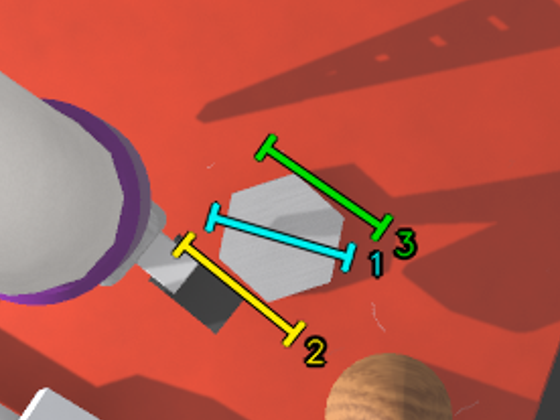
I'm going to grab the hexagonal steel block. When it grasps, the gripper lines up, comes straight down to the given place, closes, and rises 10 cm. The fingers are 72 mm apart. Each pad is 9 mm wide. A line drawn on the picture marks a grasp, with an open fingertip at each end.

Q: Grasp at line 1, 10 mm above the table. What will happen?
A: It's held firmly, and lifts cleanly.
